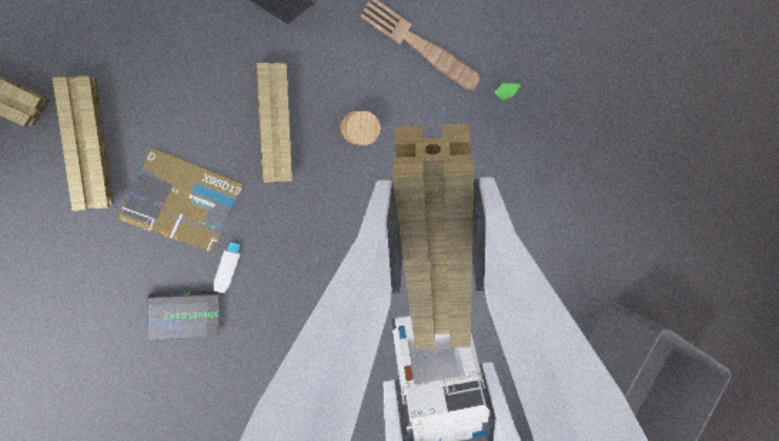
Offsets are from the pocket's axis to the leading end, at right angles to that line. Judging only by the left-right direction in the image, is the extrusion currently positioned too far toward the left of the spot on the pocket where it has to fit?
No
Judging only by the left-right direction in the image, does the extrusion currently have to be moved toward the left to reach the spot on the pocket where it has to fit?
Yes
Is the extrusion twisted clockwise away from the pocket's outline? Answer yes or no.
Yes
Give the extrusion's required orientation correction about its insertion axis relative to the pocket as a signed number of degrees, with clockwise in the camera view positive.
-9.2°
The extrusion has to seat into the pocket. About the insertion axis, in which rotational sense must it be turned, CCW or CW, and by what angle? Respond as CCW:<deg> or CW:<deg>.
CCW:9.2
